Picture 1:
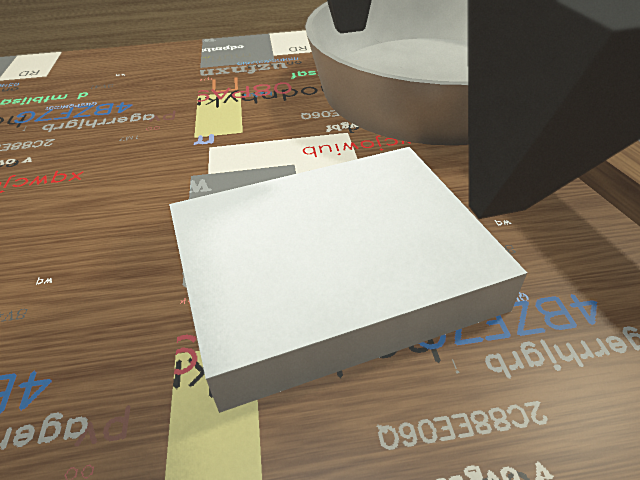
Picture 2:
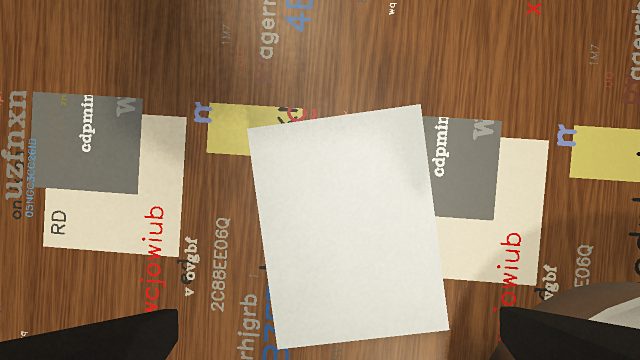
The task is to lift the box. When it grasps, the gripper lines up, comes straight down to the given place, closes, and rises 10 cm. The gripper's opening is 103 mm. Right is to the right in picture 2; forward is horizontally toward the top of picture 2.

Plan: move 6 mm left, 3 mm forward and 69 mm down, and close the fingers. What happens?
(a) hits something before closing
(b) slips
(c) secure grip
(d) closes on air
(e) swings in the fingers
a

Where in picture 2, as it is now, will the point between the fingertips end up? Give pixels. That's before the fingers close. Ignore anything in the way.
(323, 258)

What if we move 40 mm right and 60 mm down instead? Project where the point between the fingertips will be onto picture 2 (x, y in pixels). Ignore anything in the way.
(415, 269)

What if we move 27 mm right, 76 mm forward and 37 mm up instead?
(475, 33)

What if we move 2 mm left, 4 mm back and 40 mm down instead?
(329, 289)

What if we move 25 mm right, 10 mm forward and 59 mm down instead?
(386, 248)

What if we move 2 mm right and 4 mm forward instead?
(343, 309)

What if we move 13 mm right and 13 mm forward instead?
(375, 283)

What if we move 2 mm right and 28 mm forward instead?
(341, 237)

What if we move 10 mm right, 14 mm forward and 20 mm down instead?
(362, 263)
